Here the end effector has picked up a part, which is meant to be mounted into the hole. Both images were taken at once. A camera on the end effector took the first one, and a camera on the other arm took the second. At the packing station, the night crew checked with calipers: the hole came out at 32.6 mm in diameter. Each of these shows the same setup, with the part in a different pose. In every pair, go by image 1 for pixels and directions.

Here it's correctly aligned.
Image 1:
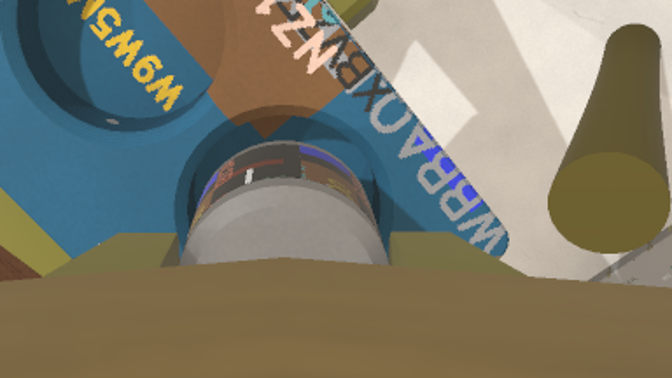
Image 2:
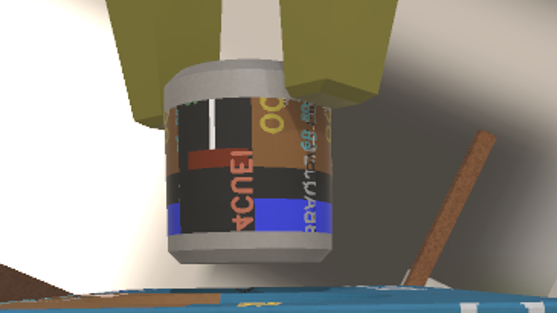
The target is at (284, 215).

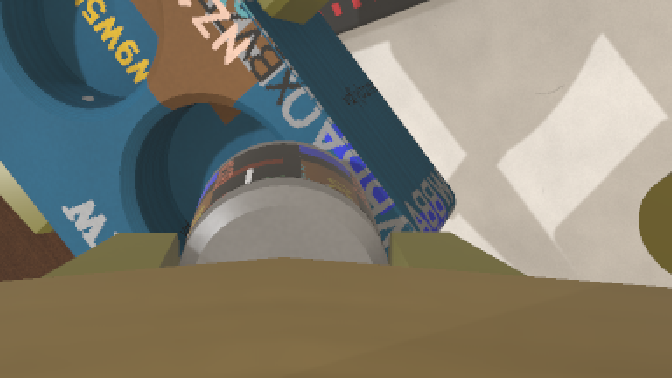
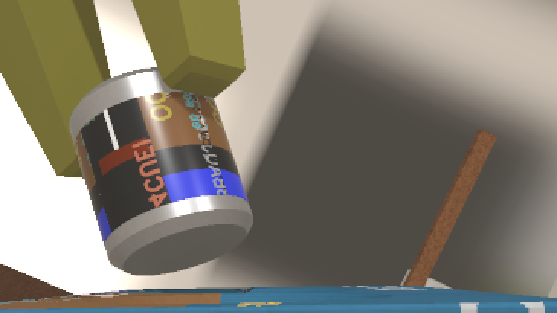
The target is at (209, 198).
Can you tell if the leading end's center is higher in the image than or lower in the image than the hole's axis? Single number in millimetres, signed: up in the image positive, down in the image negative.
-0.3
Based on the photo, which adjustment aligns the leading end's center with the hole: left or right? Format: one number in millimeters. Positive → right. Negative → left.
-16.8

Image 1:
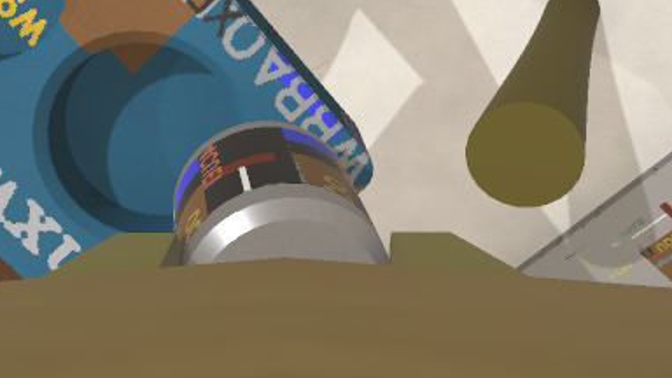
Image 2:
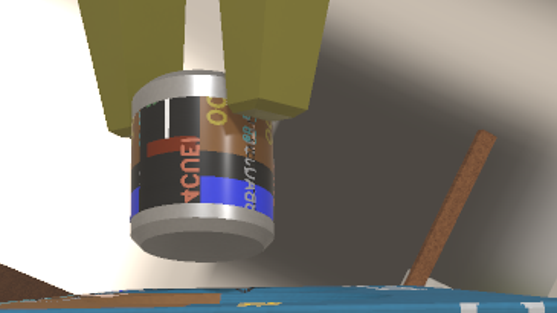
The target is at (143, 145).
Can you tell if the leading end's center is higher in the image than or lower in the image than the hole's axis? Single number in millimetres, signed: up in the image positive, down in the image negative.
-7.0
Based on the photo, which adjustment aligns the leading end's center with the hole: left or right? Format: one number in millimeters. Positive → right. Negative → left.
-19.5

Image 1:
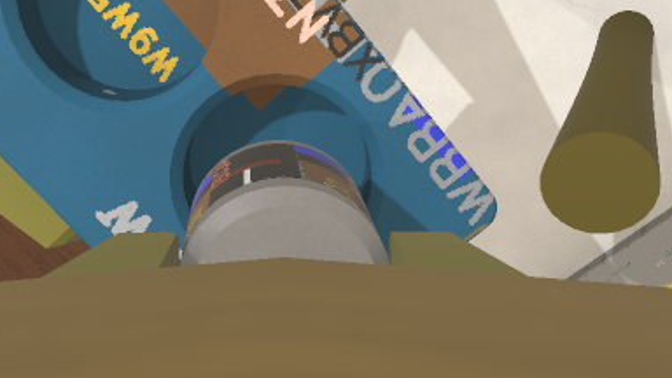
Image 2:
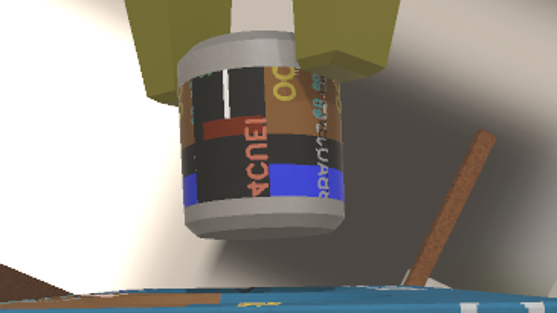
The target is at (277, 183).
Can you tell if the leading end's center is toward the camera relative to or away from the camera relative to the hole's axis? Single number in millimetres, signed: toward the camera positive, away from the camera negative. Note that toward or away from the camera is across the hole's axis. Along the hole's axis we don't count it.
-4.1
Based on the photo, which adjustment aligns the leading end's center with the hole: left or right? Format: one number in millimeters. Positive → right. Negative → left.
-0.2

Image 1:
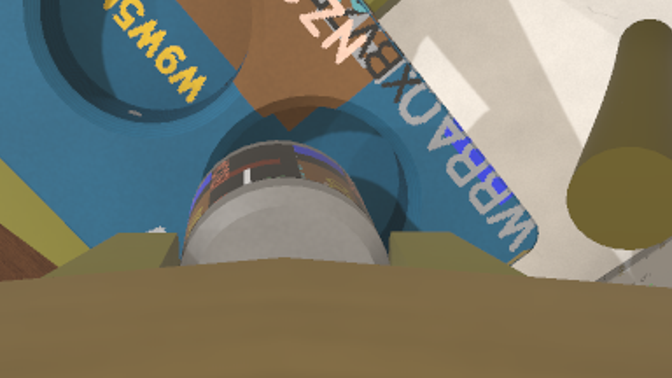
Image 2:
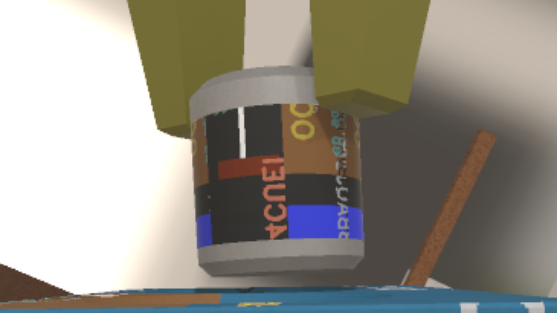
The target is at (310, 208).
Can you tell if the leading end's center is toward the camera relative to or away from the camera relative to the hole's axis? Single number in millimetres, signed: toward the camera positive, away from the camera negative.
-1.5
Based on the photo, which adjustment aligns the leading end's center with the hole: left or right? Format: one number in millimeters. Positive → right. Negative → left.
5.6
